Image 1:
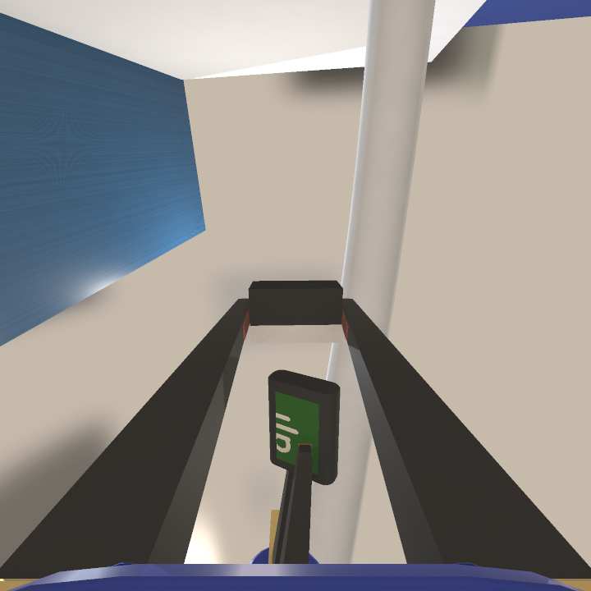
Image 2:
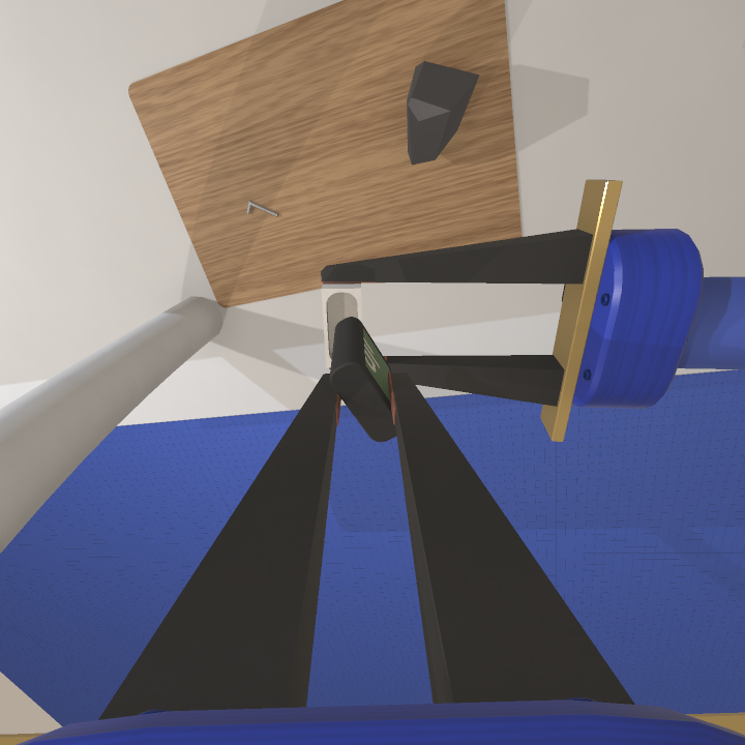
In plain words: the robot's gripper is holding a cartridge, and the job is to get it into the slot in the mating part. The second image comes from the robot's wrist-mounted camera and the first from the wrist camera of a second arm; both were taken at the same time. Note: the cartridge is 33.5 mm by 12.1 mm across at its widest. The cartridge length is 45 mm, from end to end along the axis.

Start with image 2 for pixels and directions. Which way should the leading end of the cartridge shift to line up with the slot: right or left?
Left

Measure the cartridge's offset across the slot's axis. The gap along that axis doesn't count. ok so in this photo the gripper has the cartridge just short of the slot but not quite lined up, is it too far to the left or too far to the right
too far to the right

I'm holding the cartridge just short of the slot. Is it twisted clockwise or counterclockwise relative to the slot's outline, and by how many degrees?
Counterclockwise, 30 degrees.

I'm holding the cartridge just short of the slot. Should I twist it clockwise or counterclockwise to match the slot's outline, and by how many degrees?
Clockwise, 30 degrees.

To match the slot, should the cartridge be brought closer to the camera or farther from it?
Closer

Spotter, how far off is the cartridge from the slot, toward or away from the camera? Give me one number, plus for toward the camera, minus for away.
-2.8 mm

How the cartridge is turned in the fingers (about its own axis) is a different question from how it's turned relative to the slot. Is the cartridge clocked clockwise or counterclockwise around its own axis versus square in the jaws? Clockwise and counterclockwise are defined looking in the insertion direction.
Counterclockwise

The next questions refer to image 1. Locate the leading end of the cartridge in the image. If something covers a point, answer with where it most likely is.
(302, 380)

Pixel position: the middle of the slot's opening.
(295, 335)

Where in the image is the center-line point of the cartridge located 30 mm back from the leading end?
(302, 439)

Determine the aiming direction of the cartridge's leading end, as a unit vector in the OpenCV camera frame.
[0.00, -0.97, -0.23]

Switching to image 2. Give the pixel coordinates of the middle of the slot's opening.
(342, 329)

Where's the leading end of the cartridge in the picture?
(363, 350)

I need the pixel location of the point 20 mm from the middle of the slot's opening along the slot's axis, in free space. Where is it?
(341, 346)

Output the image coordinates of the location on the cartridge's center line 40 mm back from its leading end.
(366, 398)

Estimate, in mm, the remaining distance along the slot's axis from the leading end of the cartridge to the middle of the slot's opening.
17.8 mm

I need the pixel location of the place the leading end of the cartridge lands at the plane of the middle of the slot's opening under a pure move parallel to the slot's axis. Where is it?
(362, 335)

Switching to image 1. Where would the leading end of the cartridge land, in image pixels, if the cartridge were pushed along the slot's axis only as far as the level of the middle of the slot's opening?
(303, 343)
